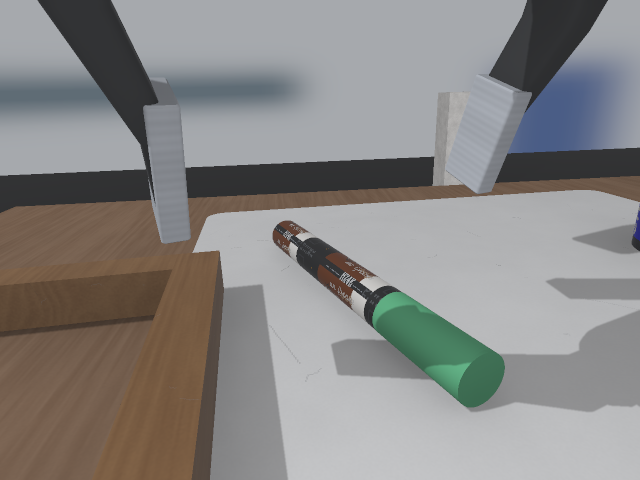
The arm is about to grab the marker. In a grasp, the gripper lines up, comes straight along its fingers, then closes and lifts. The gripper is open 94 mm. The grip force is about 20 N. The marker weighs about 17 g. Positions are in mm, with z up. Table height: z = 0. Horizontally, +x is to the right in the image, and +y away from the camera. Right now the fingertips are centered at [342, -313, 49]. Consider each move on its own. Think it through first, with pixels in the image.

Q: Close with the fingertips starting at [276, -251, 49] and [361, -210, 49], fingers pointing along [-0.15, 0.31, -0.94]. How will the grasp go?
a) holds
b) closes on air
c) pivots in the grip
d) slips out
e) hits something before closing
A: Open fingertips: [188, 171] and [367, 153]
Their height above the table: 49 mm
Way in: clear.
Between the pads: nothing. They close 32 mm short of it.
Answer: b

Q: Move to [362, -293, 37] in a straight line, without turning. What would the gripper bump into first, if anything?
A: Path of the gripper's tip: [341, 198] to [394, 216]
Height above the table: 49 mm to 37 mm
Nothing is in the way.
Answer: Nothing

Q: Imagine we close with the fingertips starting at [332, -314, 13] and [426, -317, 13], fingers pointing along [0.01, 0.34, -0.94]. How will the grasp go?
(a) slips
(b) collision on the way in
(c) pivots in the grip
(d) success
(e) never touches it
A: Open fingertips: [313, 305] and [602, 302]
Their height above the table: 13 mm
Way in: clear.
The fingers overlap it by 6 mm from their tips.
They meet a corner or a slope.
That's too steep for friction to hold.
Answer: a

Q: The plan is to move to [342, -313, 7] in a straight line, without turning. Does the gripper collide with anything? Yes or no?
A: Path of the gripper's tip: [341, 198] to [343, 319]
Height above the table: 49 mm to 7 mm
After 28 mm, a finger hits the U-shaped part at [200, 337].
Answer: Yes

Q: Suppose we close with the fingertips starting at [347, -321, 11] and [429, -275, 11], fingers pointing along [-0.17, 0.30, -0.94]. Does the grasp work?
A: Open fingertips: [360, 321] and [544, 260]
Their height above the table: 11 mm
Way in: clear.
The fingers overlap it by 8 mm from their tips.
Width at the pads: 16 mm
Once gripped, the pads press on it about 20° from head-on.
Weight: about 17 g
Center of mass: [349, 281]
The pads can hold that.
Answer: Yes

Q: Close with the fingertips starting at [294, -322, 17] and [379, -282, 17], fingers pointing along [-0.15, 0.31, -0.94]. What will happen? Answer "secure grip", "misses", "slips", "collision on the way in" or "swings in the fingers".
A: Open fingertips: [193, 309] and [432, 255]
Their height above the table: 17 mm
Way in: a finger hits the U-shaped part at [194, 320].
Answer: collision on the way in

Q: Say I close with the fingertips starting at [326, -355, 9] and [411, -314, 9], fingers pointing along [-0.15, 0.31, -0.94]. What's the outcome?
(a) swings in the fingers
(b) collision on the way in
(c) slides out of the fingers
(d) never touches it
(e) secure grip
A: Open fingertips: [288, 398] and [549, 309]
Their height above the table: 9 mm
Way in: clear.
The fingers overlap it by 10 mm from their tips.
Width at the pads: 15 mm
Once gripped, the pads press on it head-on.
Weight: about 17 g
Center of mass: [349, 281]
The pads can hold that.
Answer: e

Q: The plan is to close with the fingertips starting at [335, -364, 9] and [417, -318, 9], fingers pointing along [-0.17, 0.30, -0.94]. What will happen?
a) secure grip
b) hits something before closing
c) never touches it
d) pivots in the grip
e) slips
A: Open fingertips: [326, 426] and [575, 315]
Their height above the table: 9 mm
Way in: clear.
The fingers overlap it by 9 mm from their tips.
Width at the pads: 15 mm
Once gripped, the pads press on it head-on.
Weight: about 17 g
Center of mass: [349, 281]
The pads can hold that.
Answer: a
